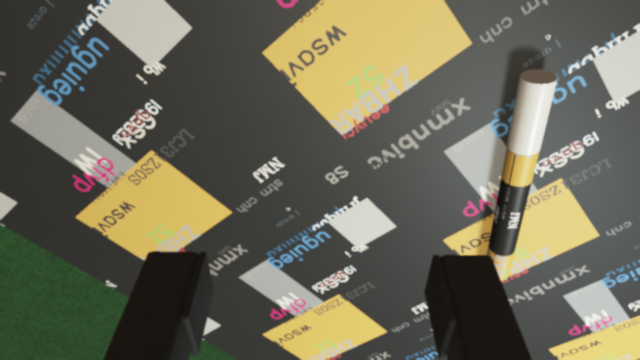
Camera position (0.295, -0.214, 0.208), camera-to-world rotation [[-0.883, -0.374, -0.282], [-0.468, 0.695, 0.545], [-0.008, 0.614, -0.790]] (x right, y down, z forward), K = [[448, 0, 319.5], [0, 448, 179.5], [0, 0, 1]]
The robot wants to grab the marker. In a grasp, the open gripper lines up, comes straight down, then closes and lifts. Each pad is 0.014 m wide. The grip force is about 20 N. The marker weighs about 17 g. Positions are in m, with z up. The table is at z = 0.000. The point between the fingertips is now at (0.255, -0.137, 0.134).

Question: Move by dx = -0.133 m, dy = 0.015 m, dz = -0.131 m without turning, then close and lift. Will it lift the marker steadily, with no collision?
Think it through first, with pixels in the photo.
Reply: Open fingertips: (465, 185) and (559, 186)
Their height above the table: 0.003 m
Way in: clear.
The fingers overlap it by 0.013 m from their tips.
Width at the pads: 0.016 m
Once gripped, the pads press on it head-on.
Weight: about 17 g
Center of mass: (514, 189), 0.001 m horizontally from the middle of where it's gripped
The pads can hold that.
Answer: Yes

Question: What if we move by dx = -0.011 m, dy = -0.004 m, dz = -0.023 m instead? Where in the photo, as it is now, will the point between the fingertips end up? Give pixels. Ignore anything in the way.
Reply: (359, 213)
